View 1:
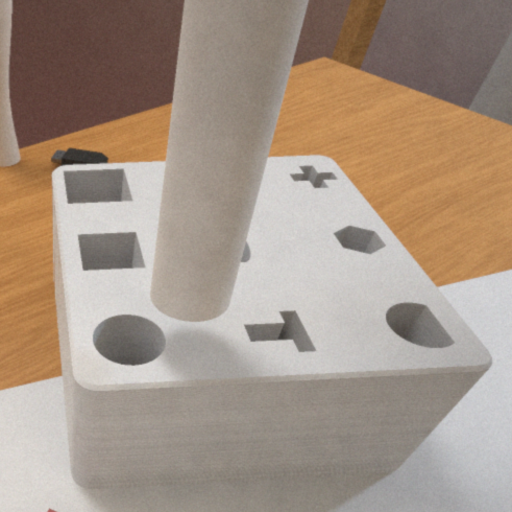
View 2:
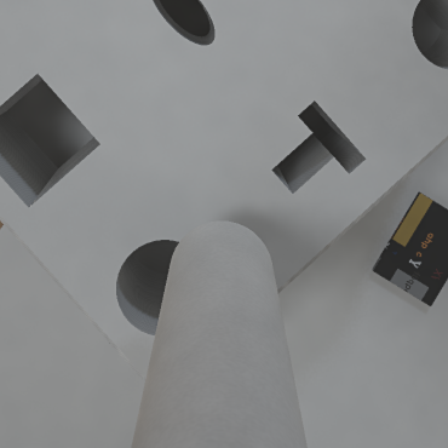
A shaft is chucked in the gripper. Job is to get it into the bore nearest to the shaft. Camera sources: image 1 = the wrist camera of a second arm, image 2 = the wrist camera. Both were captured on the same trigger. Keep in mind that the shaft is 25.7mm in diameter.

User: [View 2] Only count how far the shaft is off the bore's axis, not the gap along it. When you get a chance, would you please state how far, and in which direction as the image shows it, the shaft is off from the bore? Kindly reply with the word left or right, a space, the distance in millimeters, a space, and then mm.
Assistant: right 14.8 mm
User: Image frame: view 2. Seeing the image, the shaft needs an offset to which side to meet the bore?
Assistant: The left
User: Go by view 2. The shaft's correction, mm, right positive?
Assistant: -14.8 mm
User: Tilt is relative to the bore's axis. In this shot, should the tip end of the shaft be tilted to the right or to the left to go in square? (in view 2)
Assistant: It should be tilted to the left.
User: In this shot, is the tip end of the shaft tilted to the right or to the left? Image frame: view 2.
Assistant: It's tilted to the right.
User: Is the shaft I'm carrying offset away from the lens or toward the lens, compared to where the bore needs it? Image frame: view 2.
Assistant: It's offset toward the lens.
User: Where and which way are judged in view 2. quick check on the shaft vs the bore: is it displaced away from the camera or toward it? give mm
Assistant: toward the camera, 10.1 mm
